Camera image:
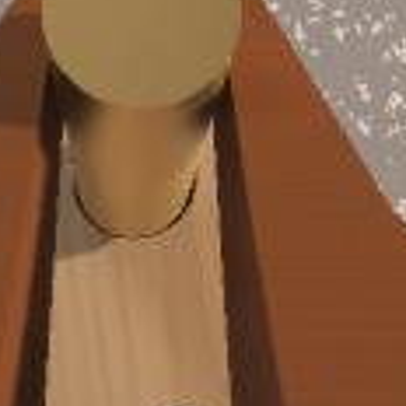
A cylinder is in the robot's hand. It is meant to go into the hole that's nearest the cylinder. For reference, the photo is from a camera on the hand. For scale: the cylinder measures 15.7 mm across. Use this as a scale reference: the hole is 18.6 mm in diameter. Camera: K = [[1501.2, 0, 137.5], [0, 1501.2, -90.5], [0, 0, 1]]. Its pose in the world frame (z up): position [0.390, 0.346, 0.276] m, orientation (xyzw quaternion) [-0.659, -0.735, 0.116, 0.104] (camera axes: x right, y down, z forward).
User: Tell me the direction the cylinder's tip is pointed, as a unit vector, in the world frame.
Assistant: [0.00, -0.01, -1.00]

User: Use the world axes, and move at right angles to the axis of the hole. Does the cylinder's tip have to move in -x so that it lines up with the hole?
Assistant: yes

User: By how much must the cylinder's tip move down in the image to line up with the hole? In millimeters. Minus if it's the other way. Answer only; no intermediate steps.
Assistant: -1.6

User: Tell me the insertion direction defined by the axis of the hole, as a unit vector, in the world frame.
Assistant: [0.00, 0.00, -1.00]
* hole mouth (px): [133, 173]
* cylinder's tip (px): [133, 180]
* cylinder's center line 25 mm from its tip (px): [134, 153]
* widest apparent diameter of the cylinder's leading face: 112 px
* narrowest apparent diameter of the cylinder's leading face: 111 px
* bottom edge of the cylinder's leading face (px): [133, 237]
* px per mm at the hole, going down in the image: 7.0
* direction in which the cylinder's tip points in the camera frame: [-0.01, 0.31, 0.95]
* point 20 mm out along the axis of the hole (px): [133, 151]

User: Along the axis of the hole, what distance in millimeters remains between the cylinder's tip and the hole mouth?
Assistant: Hard to tell when looking along the axis: probably 0 to 18 mm. A look from the side would settle it.
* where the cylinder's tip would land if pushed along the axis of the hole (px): [133, 184]
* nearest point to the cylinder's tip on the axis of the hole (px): [133, 169]
